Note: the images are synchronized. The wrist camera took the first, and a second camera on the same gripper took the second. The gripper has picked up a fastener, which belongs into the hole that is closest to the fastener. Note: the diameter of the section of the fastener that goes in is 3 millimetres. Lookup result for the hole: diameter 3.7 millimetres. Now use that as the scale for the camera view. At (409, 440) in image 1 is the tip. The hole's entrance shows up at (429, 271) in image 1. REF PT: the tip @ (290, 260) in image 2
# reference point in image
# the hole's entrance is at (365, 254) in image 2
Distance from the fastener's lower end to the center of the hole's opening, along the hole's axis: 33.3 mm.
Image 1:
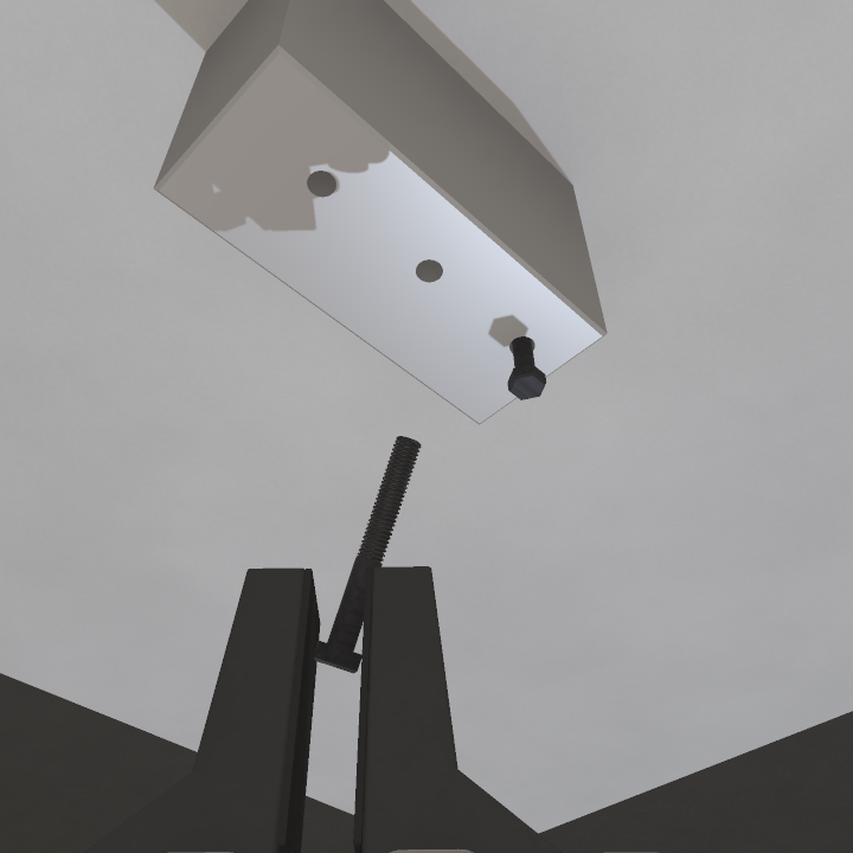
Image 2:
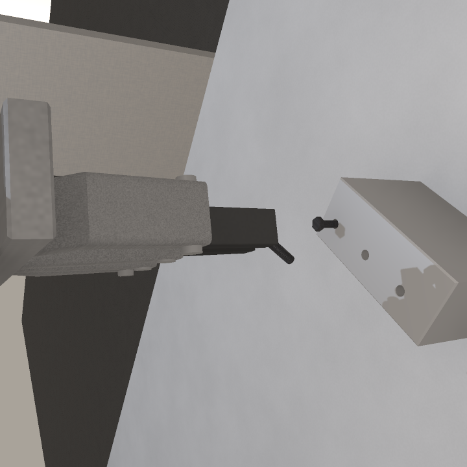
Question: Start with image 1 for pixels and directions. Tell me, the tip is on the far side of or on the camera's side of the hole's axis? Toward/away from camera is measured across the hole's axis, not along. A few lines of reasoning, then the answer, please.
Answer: Image 1: tip at (409, 440), hole at (429, 271)
Image 2: tip at (290, 260), hole at (365, 254)
Let g be the gap along the axis, d the offset away from image 1's camera, and s the offset to the right in image 1
s ≈ -2.6 mm
In image 1 it looks 18.3 mm out along the axis: 0.57 g + 0.82 d + 0.01 s = 18.3
In image 2 it looks 0.6 mm across the axis (down is positive): -1.0 d + 0.09 s = 0.6
Solving: g = 33.4 mm, d = -0.8 mm
Answer: camera's side
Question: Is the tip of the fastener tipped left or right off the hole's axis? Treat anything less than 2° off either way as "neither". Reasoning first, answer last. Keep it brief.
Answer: Tip at (409, 440)
20 mm back along its center line: (350, 617)
If it were straight, that would be at (408, 590)
The difference has a component of 62.2 px left
At about 10.07 px/mm, that's 62.2 / 10.07 = 6.2 mm
Its tail end leans asin(6.2 / 20) = 18° that way, so its tip points right
Answer: right
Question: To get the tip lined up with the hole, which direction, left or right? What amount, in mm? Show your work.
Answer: Tip at (409, 440), hole at (429, 271)
Gap along the axis ≈ 33.3 mm
Pushed straight in, it lands at (410, 265)
Its miss has a component of 19.0 px left
Scale that way ≈ 7.39 px/mm
Offset = 19.0 / 7.39 = 2.6 mm
Answer: right, 2.6 mm
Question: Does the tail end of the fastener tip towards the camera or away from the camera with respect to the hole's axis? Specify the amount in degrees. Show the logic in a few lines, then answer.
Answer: If it were straight, the fastener would be seen about 45° from end-on
It's seen about 76° from end-on
Its tail end leans 76 - 45 = 31° away from the camera, so its tip points towards the camera
Answer: away, 31°
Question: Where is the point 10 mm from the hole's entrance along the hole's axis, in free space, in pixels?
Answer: (430, 316)
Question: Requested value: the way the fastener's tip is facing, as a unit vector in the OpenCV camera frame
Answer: [0.30, -0.92, 0.26]
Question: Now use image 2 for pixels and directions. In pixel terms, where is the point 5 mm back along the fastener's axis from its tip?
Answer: (281, 252)
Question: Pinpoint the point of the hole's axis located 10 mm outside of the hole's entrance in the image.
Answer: (342, 255)
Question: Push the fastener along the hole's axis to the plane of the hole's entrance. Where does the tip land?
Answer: (370, 256)
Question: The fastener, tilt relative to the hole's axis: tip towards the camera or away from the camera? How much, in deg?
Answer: away, 18°
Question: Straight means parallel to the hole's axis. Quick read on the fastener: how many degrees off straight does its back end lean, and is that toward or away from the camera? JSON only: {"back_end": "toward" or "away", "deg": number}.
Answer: {"back_end": "toward", "deg": 18}
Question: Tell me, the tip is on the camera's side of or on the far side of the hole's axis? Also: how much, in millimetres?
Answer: camera's side, 2.6 mm
